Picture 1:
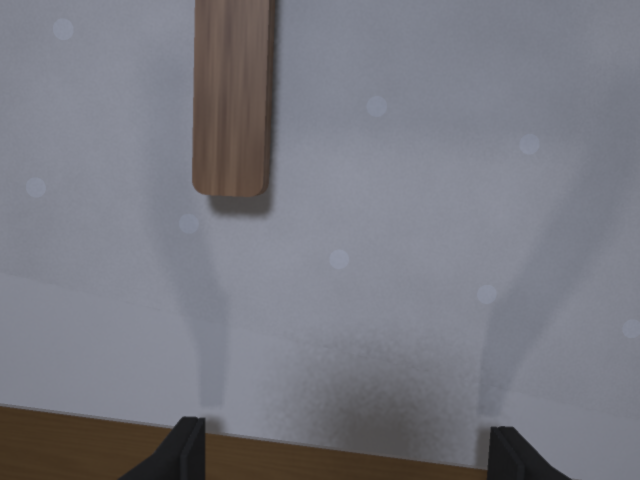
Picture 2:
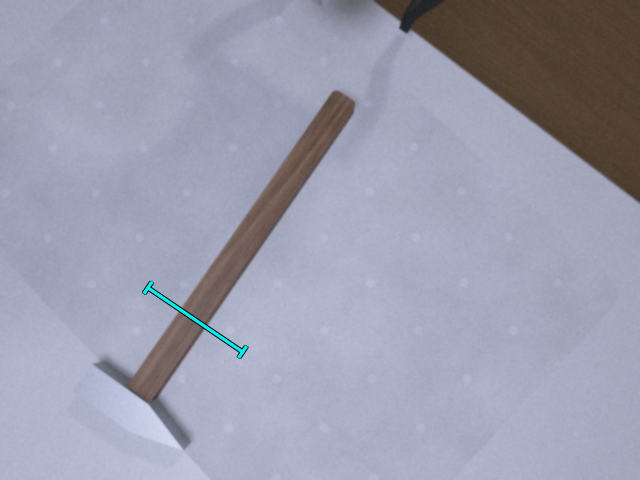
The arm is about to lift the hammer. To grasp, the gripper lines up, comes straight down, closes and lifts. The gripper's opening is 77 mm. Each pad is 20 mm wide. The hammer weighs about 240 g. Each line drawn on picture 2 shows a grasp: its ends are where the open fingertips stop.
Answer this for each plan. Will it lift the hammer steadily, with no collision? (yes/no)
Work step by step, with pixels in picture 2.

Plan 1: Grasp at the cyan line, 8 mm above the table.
Open fingertips: (147, 287) and (242, 351)
Way in: clear.
The fingers overlap it by 7 mm from their tips.
Width at the pads: 18 mm
Once gripped, the pads press on it head-on.
Weight: about 240 g
Center of mass: (148, 375), 47 mm horizontally from the middle of where it's gripped
The pads can hold that.
Answer: yes
